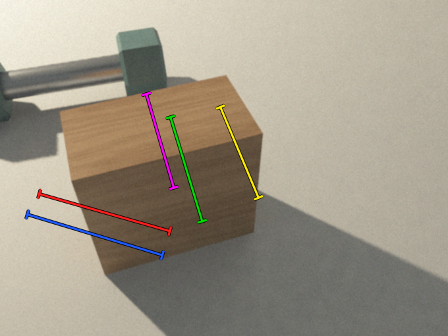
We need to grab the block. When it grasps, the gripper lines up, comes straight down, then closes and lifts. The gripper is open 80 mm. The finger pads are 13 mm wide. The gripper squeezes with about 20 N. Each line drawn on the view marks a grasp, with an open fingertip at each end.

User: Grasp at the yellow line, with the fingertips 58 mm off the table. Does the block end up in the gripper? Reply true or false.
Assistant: true
